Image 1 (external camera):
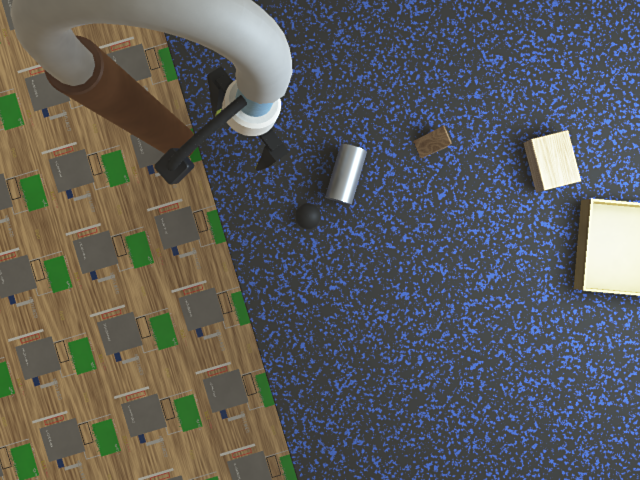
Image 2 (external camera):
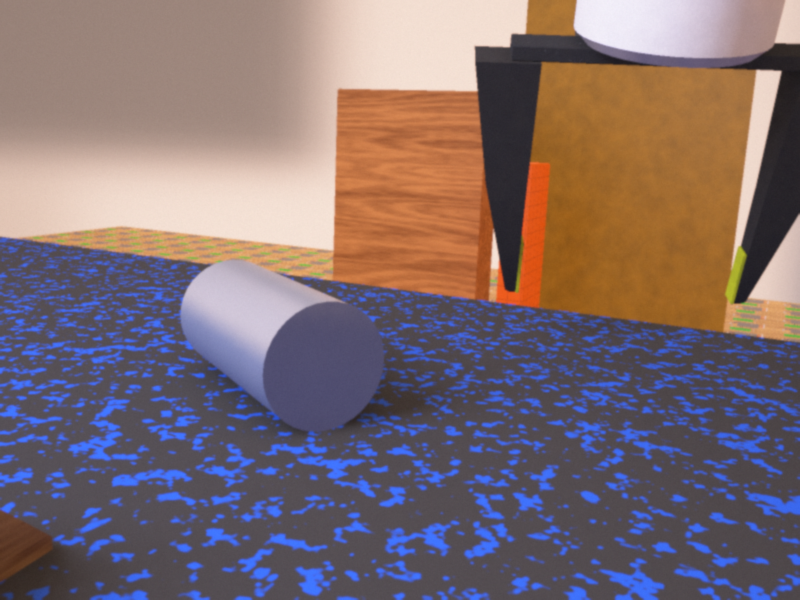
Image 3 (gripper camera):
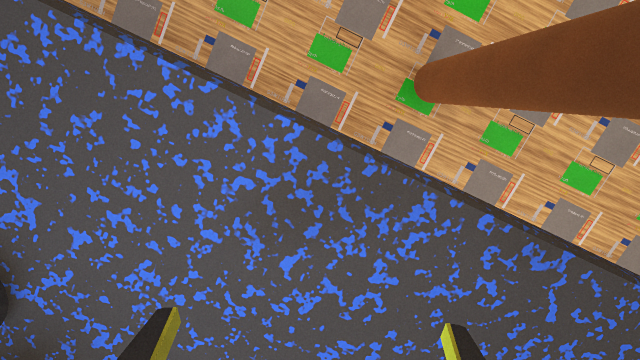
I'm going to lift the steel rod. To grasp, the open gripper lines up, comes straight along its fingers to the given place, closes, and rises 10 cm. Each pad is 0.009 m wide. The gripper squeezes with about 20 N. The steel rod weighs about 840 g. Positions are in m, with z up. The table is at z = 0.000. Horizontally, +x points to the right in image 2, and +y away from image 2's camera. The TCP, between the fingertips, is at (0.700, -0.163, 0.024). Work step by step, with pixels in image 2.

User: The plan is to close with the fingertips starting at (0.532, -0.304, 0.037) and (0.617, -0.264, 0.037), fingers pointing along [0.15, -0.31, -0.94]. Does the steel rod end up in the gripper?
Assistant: Open fingertips: (162, 324) and (457, 306)
Their height above the table: 0.037 m
Way in: clear.
The fingers overlap it by 0.006 m from their tips.
They meet a corner or a slope.
That's too steep for friction to hold.
Answer: No.
